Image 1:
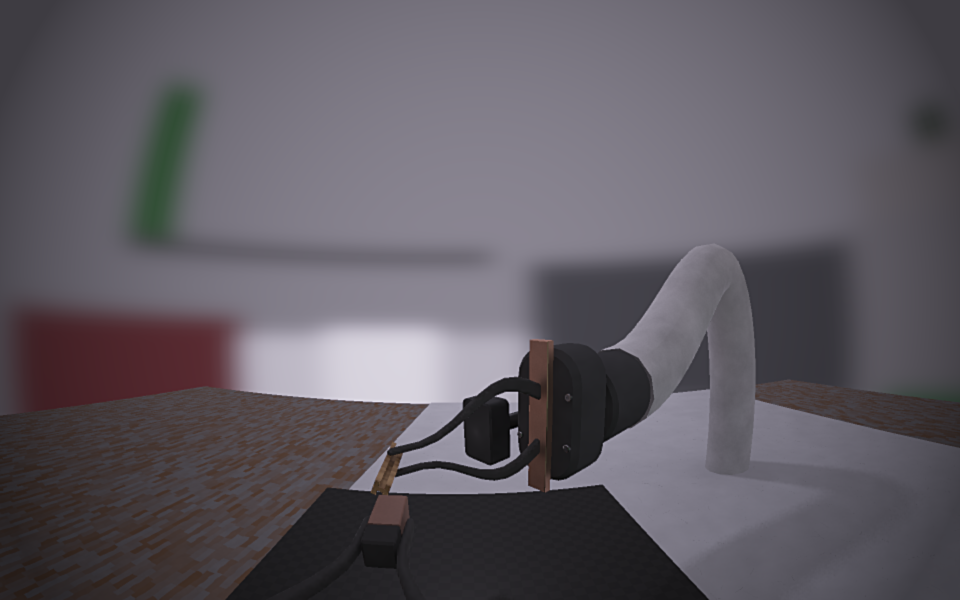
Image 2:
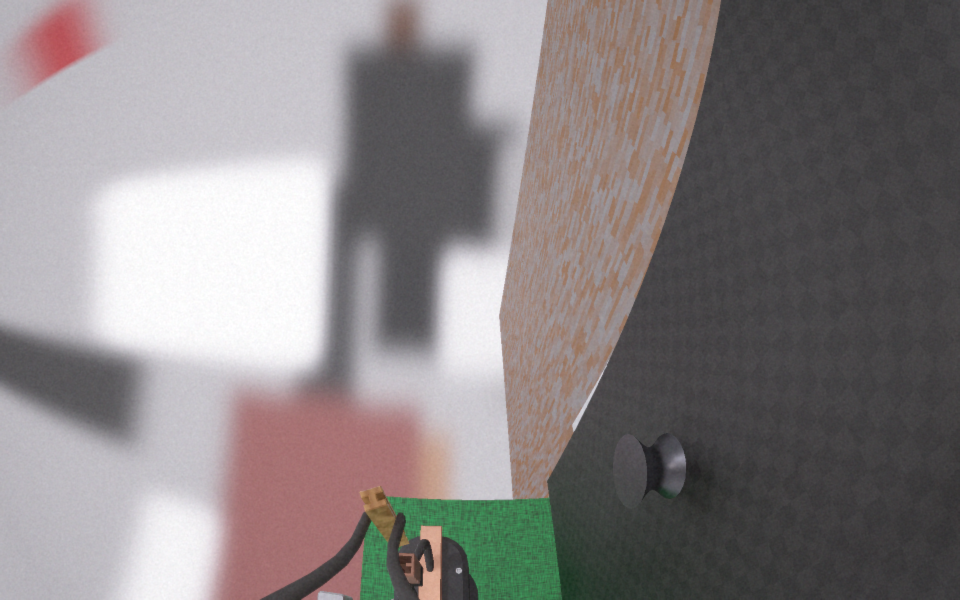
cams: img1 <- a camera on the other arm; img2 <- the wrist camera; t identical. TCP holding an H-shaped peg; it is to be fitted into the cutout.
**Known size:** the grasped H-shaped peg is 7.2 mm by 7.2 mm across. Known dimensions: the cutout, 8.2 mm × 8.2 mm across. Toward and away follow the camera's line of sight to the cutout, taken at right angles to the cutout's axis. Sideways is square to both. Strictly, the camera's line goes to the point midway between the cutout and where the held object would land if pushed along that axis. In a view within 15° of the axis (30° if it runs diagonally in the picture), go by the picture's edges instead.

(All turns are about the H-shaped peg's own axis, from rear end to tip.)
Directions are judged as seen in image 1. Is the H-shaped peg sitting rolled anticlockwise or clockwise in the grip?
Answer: clockwise
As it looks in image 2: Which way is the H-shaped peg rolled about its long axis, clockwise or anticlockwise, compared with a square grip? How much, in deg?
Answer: anticlockwise, 23°
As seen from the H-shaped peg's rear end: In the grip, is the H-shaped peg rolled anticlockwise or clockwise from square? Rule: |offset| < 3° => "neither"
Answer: anticlockwise
